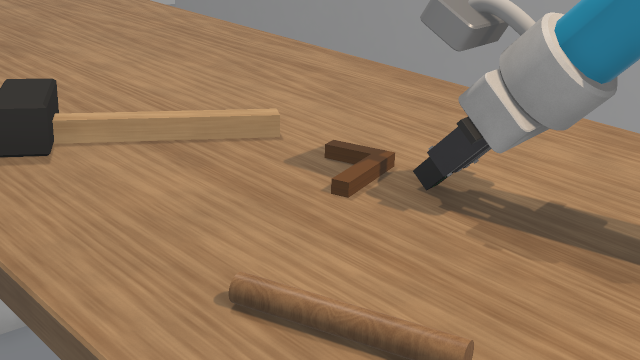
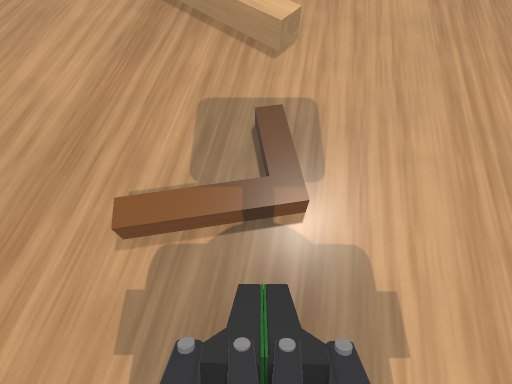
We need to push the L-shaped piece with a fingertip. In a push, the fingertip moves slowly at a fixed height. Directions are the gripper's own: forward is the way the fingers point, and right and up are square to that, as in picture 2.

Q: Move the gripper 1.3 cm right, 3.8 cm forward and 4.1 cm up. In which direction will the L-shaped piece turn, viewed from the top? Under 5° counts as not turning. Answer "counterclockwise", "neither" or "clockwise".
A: counterclockwise
